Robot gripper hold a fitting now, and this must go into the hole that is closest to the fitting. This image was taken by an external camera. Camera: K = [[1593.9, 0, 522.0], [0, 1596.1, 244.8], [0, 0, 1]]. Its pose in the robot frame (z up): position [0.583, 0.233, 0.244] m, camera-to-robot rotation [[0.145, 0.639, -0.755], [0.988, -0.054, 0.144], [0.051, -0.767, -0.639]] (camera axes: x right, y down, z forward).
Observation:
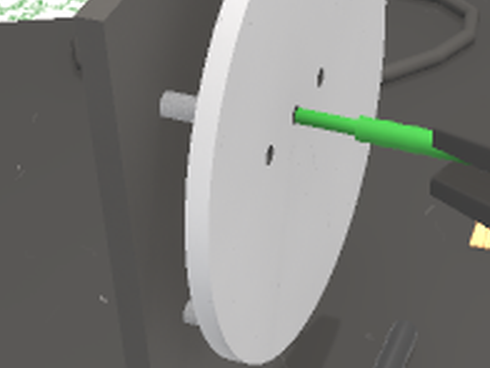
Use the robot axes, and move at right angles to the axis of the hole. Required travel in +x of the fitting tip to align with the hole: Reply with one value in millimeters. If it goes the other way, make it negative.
0.0

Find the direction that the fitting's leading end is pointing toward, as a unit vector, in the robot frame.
[-0.42, -0.91, -0.02]

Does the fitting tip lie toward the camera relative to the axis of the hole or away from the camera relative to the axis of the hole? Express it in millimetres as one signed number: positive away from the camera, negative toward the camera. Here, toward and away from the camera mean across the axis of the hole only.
0.0

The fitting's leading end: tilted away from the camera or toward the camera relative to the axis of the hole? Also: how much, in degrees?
2 degrees away
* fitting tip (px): (297, 115)
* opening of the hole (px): (295, 115)
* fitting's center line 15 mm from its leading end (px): (363, 129)
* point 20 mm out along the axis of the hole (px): (385, 132)

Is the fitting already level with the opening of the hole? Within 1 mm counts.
yes
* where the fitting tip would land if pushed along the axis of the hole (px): (295, 115)
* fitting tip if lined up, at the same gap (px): (297, 115)
